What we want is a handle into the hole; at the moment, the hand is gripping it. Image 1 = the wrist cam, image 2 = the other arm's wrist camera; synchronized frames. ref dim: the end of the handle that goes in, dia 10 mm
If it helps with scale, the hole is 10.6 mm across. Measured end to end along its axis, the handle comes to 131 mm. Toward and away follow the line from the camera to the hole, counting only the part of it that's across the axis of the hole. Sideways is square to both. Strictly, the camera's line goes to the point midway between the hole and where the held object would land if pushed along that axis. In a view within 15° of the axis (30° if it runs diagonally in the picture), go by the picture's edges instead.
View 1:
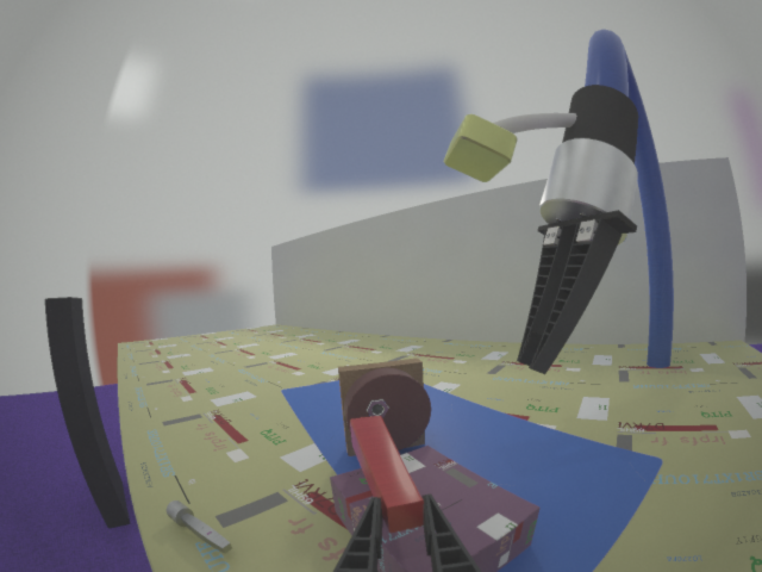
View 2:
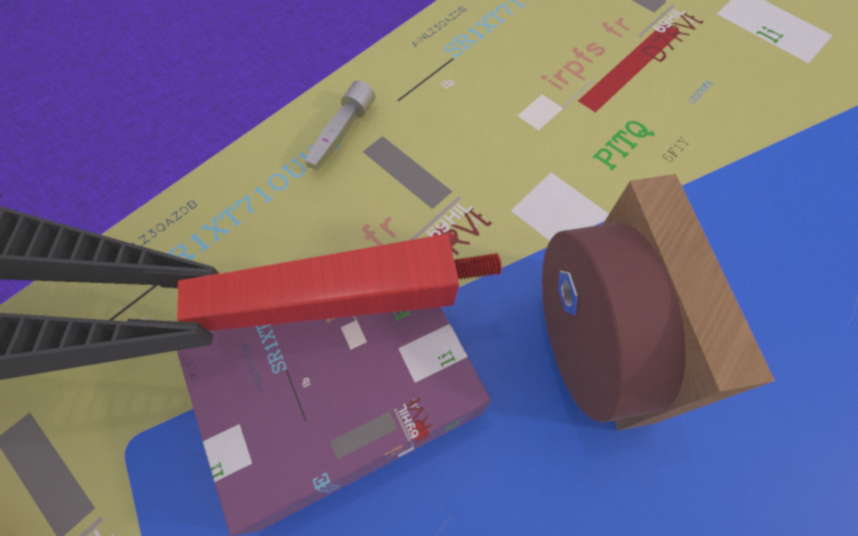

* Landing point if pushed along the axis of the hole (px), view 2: x=555, y=254
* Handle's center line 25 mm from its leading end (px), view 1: x=367, y=433
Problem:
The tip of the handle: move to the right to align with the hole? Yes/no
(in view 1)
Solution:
Yes
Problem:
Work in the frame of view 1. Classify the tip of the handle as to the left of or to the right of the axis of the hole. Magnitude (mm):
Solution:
16.6 mm left
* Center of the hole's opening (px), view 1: x=377, y=409
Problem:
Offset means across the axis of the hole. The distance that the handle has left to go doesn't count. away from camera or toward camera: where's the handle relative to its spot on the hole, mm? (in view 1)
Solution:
toward camera, 7.1 mm
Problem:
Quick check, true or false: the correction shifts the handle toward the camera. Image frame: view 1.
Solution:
False
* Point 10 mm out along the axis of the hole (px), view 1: x=380, y=413
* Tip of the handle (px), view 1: x=362, y=421
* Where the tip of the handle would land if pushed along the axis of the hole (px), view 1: x=358, y=410
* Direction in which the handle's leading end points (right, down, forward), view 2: [0.98, -0.13, 0.13]
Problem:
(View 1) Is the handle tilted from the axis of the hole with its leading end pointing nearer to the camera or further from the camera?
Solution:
Further
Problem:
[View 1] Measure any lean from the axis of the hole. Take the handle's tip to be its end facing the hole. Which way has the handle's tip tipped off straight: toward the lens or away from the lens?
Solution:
Away from the lens, by 3°.
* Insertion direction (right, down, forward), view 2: [0.98, -0.16, 0.08]
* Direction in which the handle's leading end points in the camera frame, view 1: [-0.20, 0.06, 0.98]
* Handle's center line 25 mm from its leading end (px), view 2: x=442, y=271
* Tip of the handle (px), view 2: x=498, y=263
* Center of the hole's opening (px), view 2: x=566, y=292
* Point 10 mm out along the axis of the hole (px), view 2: x=544, y=296
